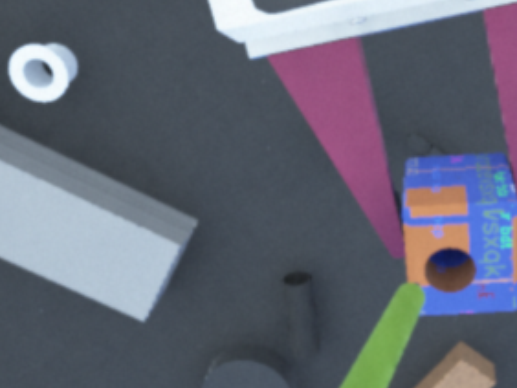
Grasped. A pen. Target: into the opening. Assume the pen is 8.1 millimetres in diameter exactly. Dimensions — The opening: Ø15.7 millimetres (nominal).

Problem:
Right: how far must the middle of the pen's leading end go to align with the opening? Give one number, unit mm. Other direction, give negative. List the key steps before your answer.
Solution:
Leading end at (417, 283), opening at (450, 270)
Gap along the axis ≈ 9.9 mm
Pushed straight in, it lands at (417, 266)
Its miss has a component of 32.1 px left
Scale that way ≈ 3.35 px/mm
Offset = 32.1 / 3.35 = 9.6 mm
Answer: 9.6
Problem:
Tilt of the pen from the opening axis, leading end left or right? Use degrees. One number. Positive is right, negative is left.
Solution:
7
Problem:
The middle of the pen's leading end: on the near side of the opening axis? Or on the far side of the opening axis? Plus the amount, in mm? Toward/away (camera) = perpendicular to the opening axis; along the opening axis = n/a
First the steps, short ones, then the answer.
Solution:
Leading end at (417, 283), opening at (450, 270)
Gap along the axis ≈ 9.9 mm
Pushed straight in, it lands at (417, 266)
Its miss has a component of 4.7 px to the near side
Scale that way ≈ 2.91 px/mm
Offset = 4.7 / 2.91 = 1.6 mm
Answer: near side, 1.6 mm
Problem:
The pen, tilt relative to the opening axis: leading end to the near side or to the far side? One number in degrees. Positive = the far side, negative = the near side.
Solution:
15
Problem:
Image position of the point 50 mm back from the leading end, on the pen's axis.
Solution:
(385, 345)
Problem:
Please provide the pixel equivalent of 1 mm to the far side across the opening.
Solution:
2.9
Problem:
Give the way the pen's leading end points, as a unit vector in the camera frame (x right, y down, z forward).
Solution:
[0.14, -0.17, 0.98]
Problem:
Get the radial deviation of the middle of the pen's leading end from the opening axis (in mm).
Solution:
9.7 mm
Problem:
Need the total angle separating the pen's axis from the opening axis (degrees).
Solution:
17°
